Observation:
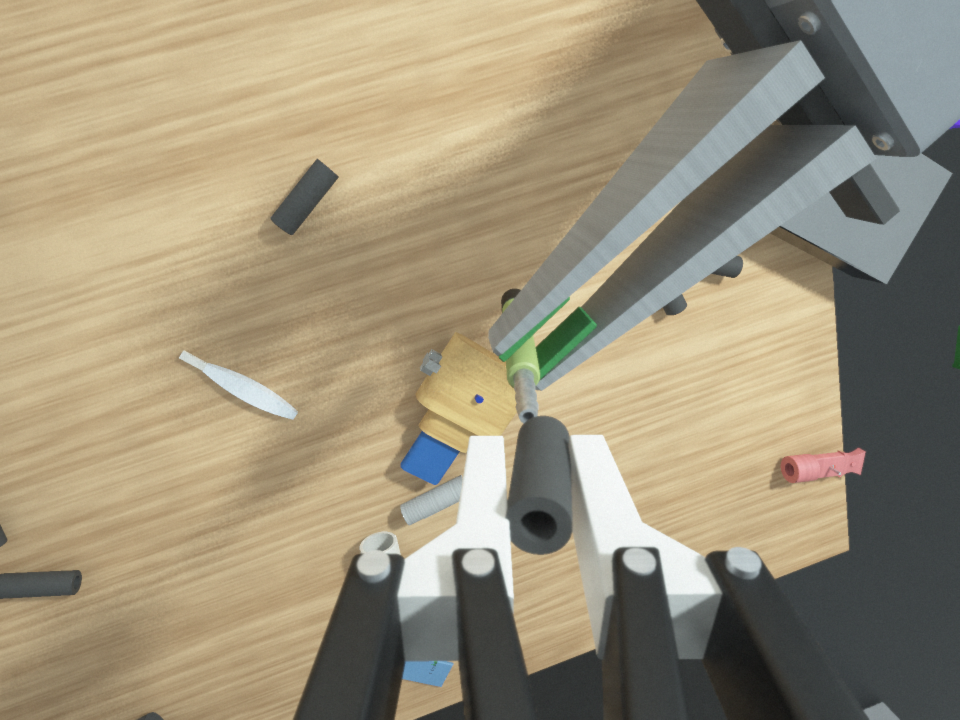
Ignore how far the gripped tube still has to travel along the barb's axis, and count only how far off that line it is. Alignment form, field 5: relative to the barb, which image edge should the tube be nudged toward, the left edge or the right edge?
Left edge

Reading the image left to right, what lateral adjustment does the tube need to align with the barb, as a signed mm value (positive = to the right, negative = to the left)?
-2.8 mm

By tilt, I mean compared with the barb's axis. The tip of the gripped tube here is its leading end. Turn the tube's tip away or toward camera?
toward

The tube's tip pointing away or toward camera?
away

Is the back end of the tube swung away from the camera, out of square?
No

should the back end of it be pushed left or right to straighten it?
right

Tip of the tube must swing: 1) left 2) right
1

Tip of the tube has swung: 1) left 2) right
2

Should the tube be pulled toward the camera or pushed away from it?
pushed

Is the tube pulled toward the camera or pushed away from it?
pulled

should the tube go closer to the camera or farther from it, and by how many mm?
farther from the camera, 4.4 mm
